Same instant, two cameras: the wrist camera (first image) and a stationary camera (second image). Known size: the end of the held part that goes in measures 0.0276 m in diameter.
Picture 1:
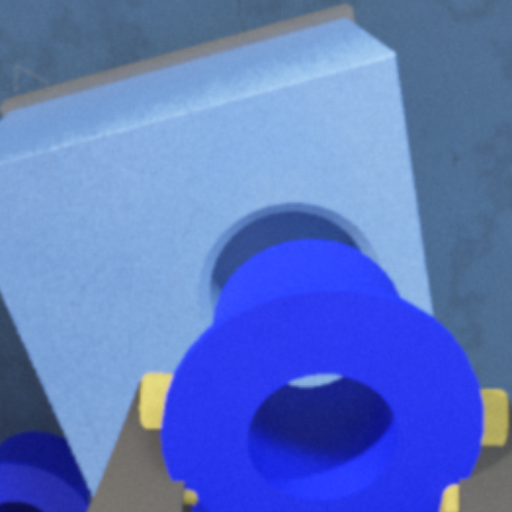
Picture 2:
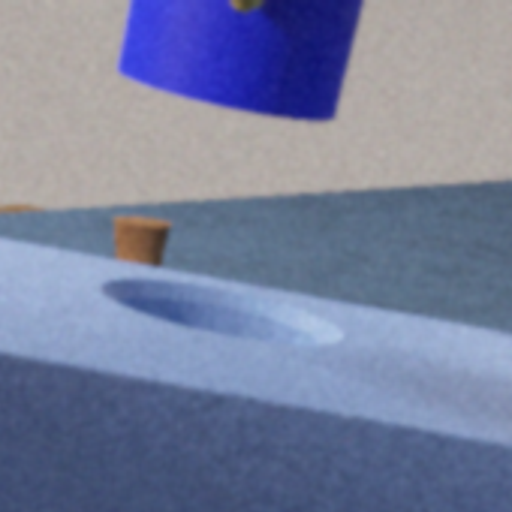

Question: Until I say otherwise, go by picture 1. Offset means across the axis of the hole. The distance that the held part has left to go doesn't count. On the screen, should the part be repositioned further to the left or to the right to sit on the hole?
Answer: It should be repositioned further to the left.
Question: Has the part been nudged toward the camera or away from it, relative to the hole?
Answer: Toward it
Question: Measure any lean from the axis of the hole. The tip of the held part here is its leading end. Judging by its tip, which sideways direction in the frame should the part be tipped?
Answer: Left
